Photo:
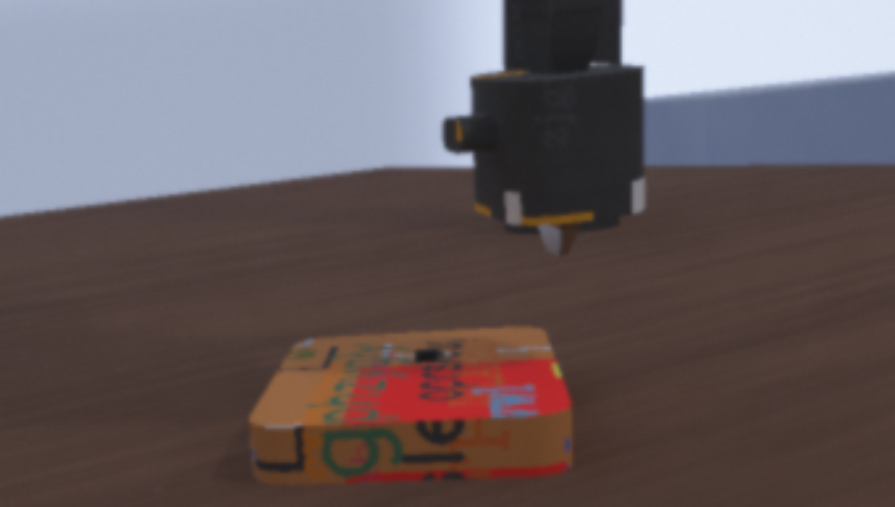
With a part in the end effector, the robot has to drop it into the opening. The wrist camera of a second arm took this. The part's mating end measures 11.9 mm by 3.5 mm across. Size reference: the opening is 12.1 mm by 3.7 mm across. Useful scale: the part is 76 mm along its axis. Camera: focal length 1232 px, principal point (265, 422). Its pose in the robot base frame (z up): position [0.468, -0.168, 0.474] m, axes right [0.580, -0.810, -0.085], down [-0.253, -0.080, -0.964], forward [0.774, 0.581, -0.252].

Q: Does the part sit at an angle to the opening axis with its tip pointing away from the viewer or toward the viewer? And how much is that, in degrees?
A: Away, 4 deg
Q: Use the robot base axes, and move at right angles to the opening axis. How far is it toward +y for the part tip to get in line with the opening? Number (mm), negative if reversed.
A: 27.6
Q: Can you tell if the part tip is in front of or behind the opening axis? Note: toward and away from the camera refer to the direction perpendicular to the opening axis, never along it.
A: In front
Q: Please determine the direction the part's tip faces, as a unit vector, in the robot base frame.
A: [0.07, 0.04, -1.00]
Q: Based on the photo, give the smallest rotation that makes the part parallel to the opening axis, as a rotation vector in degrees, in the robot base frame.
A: [-2, 4, 0]
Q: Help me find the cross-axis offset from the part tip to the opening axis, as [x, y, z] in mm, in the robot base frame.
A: [-4.0, 27.6, 0.0]
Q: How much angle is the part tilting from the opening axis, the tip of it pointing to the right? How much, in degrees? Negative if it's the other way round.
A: 0
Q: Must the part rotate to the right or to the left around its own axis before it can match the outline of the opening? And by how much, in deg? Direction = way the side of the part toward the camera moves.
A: Left, 19 deg
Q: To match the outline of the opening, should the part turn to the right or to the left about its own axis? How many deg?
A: Left, 19 deg
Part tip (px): (557, 252)
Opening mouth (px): (426, 355)
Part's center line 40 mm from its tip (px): (554, 37)
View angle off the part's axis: 78 deg
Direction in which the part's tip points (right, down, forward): [0.09, 0.94, 0.33]
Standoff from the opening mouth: 20.9 mm
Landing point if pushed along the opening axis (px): (560, 357)
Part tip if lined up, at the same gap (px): (421, 255)
